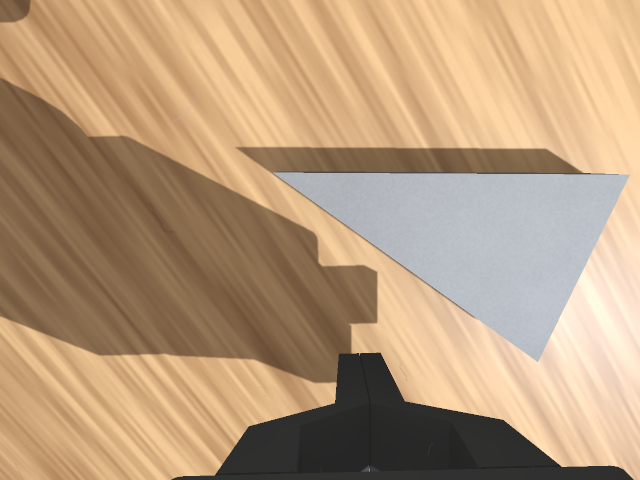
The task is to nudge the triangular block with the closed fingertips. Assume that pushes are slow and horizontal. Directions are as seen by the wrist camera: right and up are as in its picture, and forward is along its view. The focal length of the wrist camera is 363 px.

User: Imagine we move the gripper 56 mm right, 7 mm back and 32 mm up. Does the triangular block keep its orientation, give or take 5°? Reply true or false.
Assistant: false
